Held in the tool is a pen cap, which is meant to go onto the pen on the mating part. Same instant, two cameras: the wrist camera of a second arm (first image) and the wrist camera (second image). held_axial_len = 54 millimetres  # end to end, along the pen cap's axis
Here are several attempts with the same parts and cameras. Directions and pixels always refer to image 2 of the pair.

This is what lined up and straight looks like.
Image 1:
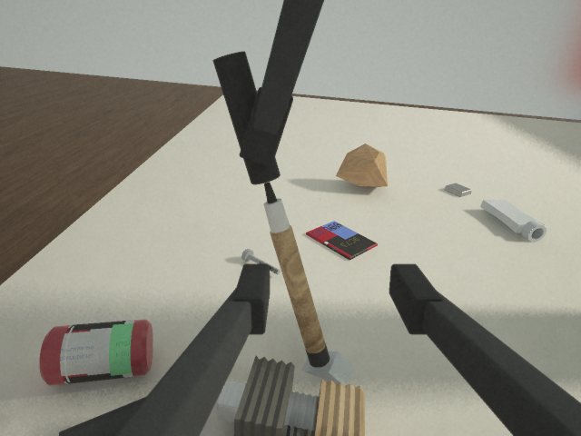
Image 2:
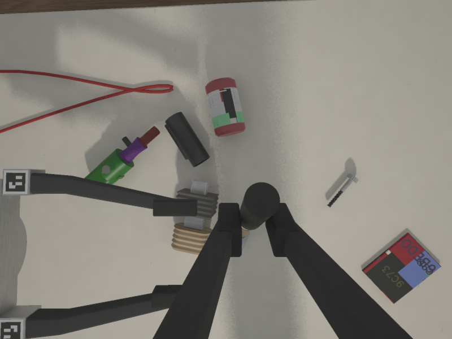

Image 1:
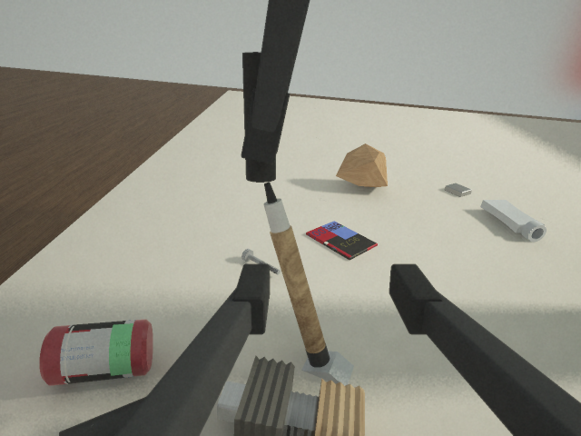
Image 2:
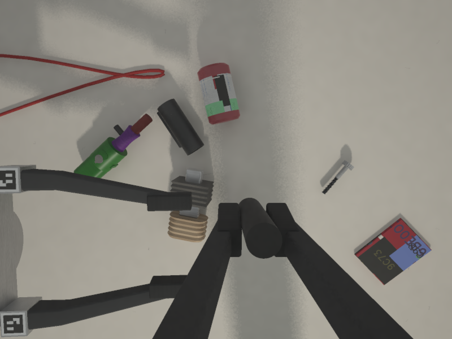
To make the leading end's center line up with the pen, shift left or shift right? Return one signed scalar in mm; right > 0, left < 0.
-3.0
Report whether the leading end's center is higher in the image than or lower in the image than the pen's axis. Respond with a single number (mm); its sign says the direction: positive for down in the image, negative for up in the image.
-2.6
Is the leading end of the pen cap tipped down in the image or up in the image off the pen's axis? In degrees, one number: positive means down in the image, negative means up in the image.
-16
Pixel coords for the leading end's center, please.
(249, 209)
